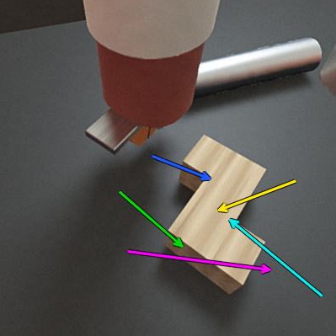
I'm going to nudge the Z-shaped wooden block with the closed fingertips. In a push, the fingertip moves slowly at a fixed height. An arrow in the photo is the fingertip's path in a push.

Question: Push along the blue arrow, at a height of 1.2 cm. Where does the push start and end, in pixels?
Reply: From (153, 156) to (209, 178)

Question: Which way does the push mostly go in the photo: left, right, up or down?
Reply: right

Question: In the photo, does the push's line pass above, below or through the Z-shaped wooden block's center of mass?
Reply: Above it

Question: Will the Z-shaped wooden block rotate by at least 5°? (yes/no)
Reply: yes
